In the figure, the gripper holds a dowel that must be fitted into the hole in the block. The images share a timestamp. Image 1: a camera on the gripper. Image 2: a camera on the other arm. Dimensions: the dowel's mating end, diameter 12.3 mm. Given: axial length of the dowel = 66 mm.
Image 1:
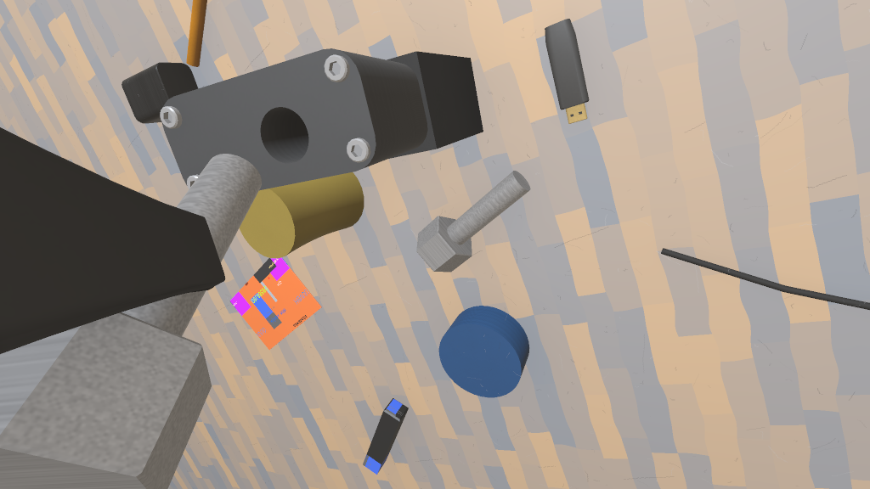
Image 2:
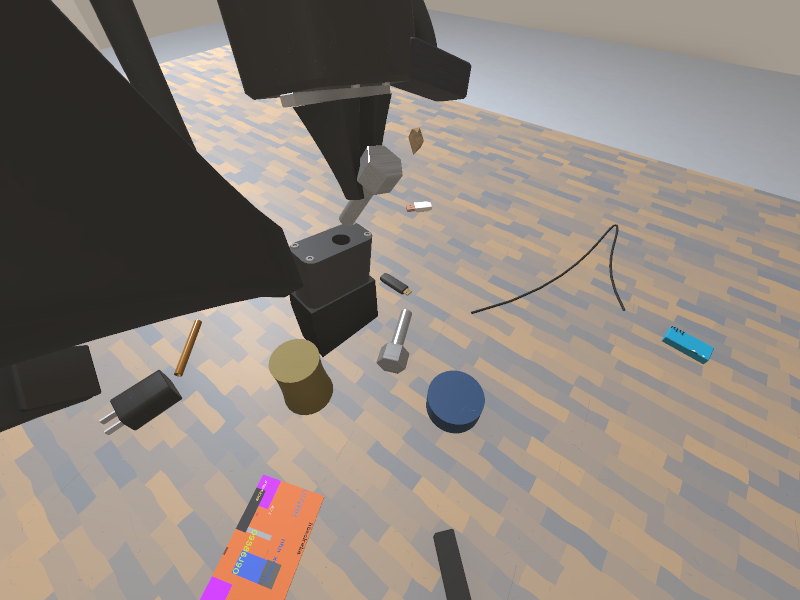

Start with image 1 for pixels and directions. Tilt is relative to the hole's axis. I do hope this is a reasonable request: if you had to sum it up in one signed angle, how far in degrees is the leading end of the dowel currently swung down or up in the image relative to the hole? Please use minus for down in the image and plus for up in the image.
+28°
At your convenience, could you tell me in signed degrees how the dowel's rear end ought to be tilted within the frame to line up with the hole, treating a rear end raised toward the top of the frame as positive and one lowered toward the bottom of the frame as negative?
+28°
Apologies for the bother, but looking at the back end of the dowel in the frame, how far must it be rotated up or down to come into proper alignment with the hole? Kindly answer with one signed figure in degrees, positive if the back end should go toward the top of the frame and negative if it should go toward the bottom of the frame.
+28°
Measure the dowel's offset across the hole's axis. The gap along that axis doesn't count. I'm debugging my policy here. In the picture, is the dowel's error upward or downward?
Downward
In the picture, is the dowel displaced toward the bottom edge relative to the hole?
Yes
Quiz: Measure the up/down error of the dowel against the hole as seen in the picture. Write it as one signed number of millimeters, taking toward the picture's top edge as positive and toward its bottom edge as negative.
-7.3 mm
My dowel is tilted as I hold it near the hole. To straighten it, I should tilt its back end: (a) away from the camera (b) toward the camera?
a
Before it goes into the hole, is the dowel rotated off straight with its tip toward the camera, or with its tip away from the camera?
It's rotated with its tip away from the camera.
